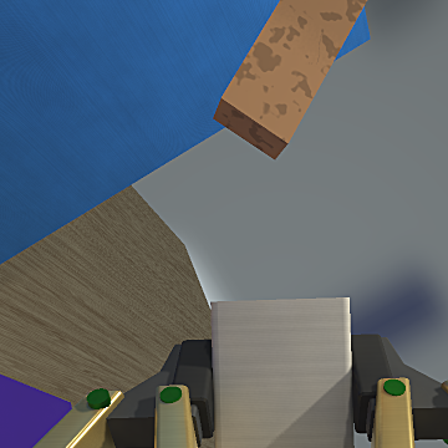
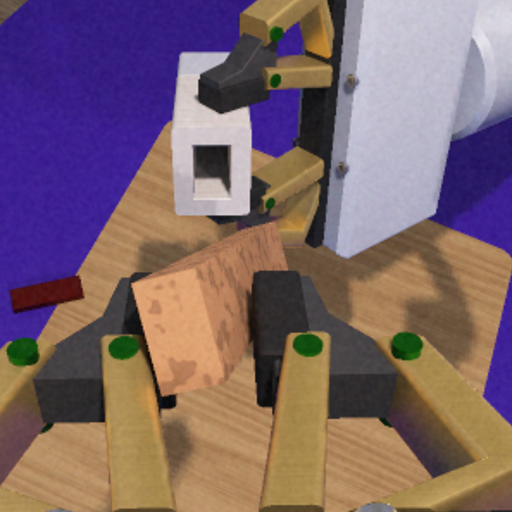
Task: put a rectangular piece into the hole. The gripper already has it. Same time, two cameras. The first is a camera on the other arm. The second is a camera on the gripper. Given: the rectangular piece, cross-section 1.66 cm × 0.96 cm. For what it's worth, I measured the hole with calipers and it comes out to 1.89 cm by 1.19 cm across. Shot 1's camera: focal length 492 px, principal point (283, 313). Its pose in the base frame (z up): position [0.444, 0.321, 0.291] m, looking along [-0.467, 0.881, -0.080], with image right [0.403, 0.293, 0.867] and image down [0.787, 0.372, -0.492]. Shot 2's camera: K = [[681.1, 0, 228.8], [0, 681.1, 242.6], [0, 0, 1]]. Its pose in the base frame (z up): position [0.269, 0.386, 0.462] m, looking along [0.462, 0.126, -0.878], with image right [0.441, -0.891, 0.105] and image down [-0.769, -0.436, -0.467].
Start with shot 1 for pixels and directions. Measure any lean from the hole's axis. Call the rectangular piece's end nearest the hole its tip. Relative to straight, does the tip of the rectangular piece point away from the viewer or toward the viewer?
toward
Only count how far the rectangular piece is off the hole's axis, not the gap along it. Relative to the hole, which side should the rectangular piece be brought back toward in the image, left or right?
Right
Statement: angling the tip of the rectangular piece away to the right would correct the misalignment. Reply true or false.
true
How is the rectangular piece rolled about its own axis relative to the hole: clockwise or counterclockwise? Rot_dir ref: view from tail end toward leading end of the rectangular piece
counterclockwise
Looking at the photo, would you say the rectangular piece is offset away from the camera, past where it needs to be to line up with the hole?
No
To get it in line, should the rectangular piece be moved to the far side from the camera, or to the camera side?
To the far side from the camera, 14.9 mm.
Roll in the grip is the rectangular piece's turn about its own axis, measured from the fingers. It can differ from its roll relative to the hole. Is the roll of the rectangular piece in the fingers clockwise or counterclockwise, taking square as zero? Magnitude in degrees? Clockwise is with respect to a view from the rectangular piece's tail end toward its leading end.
counterclockwise, 14 degrees
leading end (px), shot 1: (249, 130)
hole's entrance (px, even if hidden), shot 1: (280, 301)
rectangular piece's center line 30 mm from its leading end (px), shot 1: (308, 29)
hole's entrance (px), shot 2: (212, 173)
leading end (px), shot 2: (266, 254)
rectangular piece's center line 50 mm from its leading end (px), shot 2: (235, 281)
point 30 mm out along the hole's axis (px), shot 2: (212, 224)
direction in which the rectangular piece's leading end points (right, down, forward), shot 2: [0.18, -0.10, 0.98]
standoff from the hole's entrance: 37.2 mm
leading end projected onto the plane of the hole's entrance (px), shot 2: (258, 187)
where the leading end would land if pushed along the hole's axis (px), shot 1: (254, 299)
